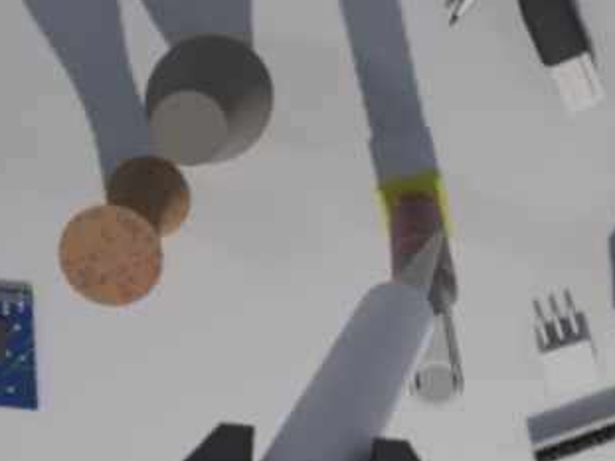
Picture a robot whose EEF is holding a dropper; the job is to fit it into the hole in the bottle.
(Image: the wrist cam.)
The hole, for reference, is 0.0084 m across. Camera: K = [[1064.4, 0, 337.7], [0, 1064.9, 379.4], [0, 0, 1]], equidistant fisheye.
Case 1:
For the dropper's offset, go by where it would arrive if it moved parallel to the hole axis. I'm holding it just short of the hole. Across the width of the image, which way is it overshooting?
To the right.
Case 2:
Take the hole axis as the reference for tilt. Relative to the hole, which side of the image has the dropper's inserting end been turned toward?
Right
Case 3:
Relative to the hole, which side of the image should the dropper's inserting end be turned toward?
Left
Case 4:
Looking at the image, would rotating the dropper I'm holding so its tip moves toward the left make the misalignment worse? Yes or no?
No
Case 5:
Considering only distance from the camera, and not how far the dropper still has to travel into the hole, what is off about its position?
It is too close to the camera
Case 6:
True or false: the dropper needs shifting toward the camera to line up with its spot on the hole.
False
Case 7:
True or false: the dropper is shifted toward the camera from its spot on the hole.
True
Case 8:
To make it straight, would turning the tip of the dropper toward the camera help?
Yes
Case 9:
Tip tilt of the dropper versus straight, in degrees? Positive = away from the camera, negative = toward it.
+4°
